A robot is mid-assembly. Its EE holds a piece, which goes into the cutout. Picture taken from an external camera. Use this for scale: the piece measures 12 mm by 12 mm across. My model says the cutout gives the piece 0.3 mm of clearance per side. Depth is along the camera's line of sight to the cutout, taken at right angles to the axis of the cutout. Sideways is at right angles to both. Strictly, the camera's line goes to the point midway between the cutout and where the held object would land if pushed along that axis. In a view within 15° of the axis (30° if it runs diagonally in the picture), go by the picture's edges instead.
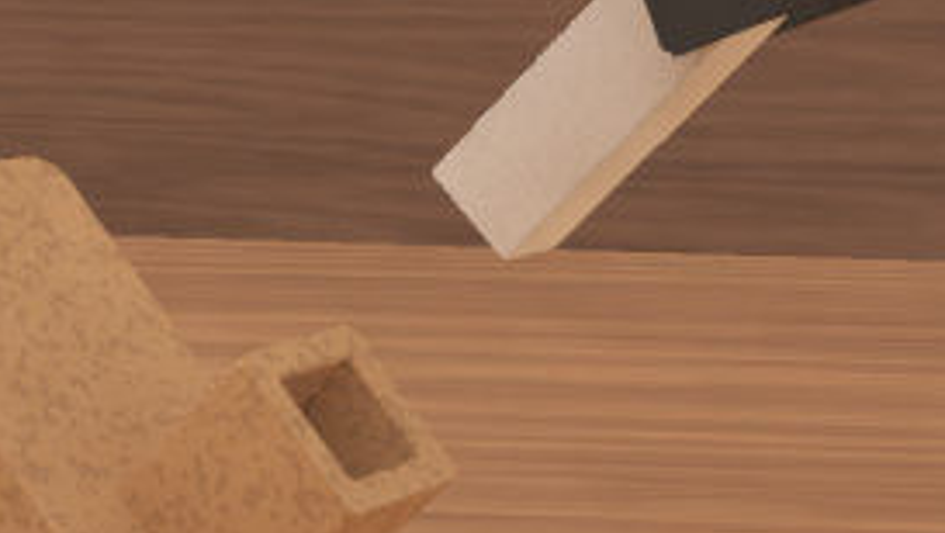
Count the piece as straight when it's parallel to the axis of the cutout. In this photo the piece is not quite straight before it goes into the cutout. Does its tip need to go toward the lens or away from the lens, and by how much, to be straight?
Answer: Away from the lens, 4.4°
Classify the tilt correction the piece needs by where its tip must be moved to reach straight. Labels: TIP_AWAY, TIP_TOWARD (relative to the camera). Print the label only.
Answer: TIP_AWAY
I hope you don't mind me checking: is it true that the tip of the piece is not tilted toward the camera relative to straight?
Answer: No
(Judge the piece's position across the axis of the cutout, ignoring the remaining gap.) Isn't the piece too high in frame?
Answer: Yes
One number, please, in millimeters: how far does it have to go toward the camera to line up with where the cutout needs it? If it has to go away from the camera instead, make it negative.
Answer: +20.8 mm
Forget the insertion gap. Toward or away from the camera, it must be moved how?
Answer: Toward the camera
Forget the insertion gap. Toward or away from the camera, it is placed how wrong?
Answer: Too far away from the camera
